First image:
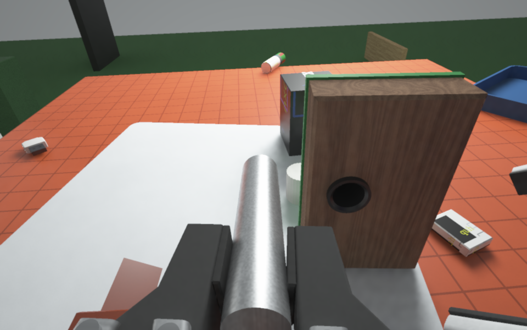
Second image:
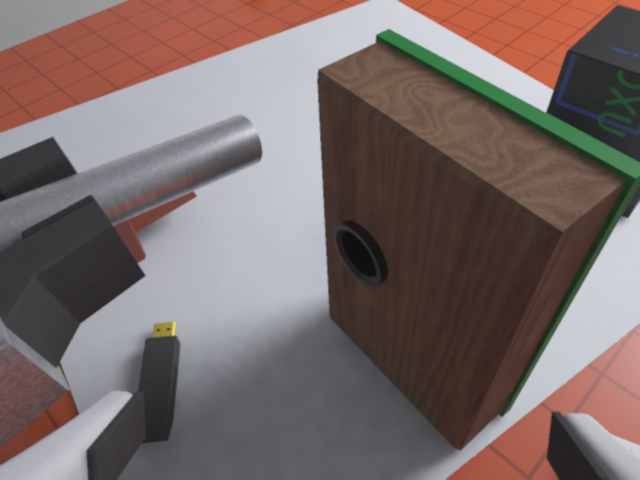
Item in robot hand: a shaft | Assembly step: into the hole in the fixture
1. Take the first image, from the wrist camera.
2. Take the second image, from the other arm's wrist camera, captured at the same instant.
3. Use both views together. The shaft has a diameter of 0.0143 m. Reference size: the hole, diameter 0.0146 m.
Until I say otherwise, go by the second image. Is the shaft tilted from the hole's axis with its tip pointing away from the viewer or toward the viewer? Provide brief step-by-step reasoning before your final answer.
If it were straight, the shaft would be seen about 69° from end-on
It's seen about 63° from end-on
Its back end leans 69 - 63 = 6° toward the viewer, so its tip points away from the viewer
=> away
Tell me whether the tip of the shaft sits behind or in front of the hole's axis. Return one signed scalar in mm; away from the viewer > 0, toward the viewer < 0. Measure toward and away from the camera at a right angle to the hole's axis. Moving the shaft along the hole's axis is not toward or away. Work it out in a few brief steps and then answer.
The second image: tip at (247, 139), hole at (355, 256)
The first image: tip at (260, 170), hole at (349, 197)
Let g be the gap along the axis, d the offset away from the second image's camera, and s the offset downward in the second image
s ≈ -42.8 mm
In the second image it looks 7.0 mm out along the axis: 0.91 g + 0.41 d + 0.07 s = 7.0
In the first image it looks -30.4 mm across the axis (right is positive): -0.87 d + 0.49 s = -30.4
Solving: g = 6.1 mm, d = 10.8 mm
=> 10.8
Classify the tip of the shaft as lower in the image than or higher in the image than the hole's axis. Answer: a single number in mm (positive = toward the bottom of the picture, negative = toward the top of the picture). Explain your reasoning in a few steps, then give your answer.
Tip at (247, 139), hole at (355, 256)
Gap along the axis ≈ 6.0 mm
Pushed straight in, it lands at (265, 130)
Its miss has a component of 154.4 px toward the top of the picture
Scale that way ≈ 3.61 px/mm
Offset = 154.4 / 3.61 = 42.8 mm
=> -42.8
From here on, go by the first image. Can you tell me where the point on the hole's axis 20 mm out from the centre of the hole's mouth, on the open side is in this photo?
(359, 230)
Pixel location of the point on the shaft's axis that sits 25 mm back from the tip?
(259, 206)
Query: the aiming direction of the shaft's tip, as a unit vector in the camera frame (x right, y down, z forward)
[0.00, -0.45, 0.89]
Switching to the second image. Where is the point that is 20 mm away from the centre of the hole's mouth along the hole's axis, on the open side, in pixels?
(296, 295)
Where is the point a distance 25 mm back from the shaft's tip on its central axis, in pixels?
(166, 171)
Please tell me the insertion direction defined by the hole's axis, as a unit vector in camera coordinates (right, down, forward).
[0.78, -0.49, 0.39]
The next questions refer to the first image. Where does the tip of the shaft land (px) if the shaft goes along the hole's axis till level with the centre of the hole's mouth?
(260, 162)
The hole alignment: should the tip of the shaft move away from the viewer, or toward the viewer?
away
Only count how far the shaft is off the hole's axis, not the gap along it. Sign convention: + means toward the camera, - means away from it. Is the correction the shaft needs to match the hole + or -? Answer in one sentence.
The correction is -.
